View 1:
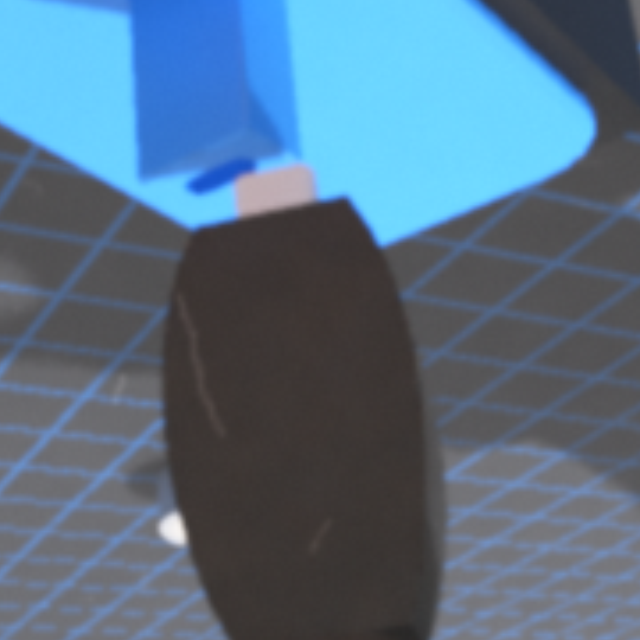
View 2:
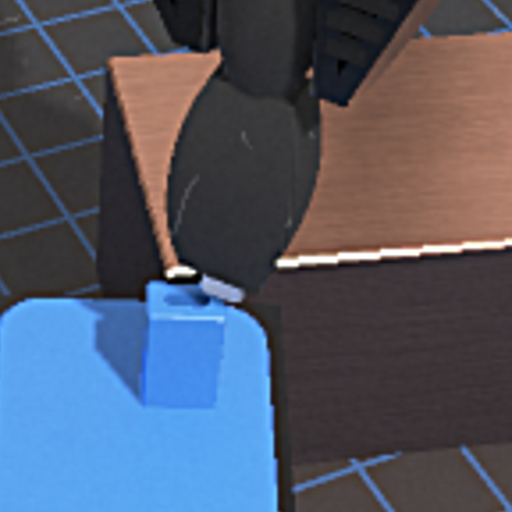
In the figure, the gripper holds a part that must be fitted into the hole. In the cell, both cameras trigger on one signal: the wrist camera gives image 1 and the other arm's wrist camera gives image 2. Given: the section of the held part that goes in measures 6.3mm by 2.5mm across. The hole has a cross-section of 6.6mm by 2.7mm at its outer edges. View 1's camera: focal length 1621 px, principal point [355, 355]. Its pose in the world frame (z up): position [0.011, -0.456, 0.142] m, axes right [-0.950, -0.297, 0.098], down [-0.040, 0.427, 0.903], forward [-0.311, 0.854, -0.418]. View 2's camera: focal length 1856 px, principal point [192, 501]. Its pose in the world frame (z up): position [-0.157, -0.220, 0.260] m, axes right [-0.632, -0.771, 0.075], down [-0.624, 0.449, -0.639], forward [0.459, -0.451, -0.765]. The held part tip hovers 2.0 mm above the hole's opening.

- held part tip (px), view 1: [274, 177]
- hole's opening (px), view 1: [220, 176]
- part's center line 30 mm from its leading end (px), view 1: [321, 551]
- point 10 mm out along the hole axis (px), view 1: [229, 291]
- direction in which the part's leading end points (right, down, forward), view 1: [-0.13, -0.88, 0.45]
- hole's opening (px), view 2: [187, 299]
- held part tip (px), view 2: [222, 292]
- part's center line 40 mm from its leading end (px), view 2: [264, 58]
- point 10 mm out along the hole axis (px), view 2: [192, 247]
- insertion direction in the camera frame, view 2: [-0.08, 0.64, 0.77]
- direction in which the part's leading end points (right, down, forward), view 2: [-0.12, 0.65, 0.75]
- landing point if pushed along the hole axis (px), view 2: [220, 302]
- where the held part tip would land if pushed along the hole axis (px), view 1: [271, 154]
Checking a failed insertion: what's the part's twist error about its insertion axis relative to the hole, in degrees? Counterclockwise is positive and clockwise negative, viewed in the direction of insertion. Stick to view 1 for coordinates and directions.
-24°
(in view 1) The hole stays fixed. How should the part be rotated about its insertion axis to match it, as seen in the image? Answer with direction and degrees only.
counterclockwise 24 degrees
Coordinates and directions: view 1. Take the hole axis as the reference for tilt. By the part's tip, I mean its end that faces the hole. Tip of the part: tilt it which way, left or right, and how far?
2° to the right
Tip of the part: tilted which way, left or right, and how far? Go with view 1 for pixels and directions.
2° to the left
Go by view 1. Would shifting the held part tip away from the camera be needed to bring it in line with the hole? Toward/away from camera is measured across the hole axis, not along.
yes
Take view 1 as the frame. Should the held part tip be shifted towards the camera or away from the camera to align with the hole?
away
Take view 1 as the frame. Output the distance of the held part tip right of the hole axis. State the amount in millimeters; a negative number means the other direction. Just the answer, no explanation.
4
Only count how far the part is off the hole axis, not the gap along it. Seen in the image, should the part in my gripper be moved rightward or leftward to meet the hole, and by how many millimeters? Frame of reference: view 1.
Leftward, 4 mm
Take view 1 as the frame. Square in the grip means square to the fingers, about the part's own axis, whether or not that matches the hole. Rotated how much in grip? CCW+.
+10°
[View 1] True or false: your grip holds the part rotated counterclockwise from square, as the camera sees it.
True
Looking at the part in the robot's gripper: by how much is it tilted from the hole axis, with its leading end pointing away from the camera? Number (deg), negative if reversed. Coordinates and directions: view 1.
2
